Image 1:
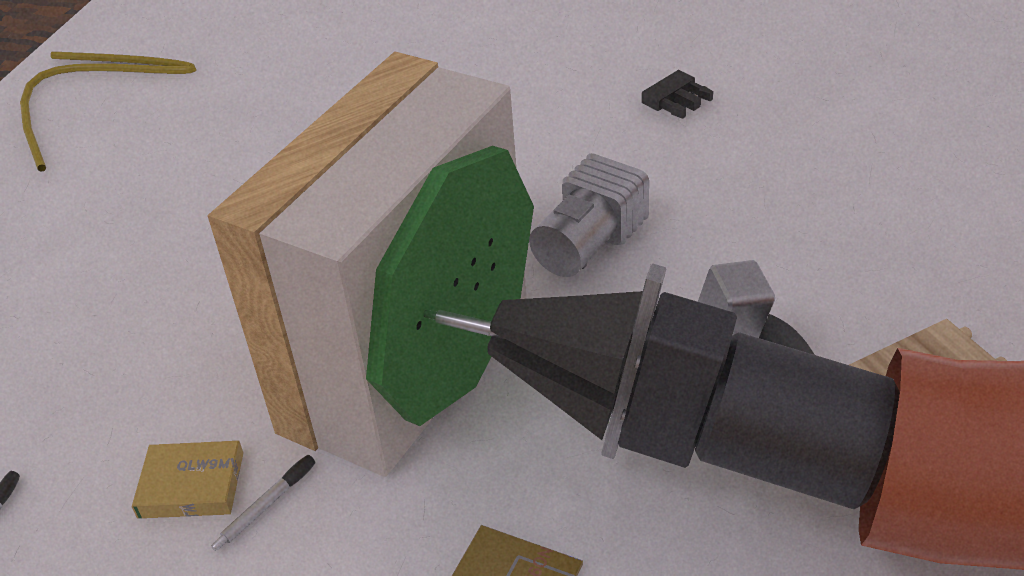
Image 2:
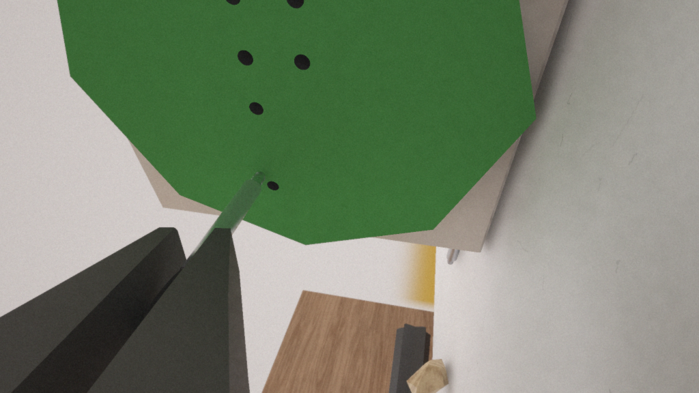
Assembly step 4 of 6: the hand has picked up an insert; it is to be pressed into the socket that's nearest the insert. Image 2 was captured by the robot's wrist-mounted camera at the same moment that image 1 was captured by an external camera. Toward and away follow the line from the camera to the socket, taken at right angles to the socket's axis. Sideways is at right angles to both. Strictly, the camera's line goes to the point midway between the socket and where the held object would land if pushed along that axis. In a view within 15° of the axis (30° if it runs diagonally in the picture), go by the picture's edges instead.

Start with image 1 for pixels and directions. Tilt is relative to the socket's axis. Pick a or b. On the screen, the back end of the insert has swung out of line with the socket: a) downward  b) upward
b
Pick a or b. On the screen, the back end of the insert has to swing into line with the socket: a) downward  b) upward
a
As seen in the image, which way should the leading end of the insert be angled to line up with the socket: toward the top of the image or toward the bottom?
top
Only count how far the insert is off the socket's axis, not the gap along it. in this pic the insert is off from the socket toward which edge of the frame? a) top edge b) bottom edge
a
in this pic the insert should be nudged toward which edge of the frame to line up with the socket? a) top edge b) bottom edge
b
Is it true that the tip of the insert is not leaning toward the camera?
No
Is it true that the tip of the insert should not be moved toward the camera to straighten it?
Yes
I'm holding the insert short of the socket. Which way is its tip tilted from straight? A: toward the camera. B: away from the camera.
A
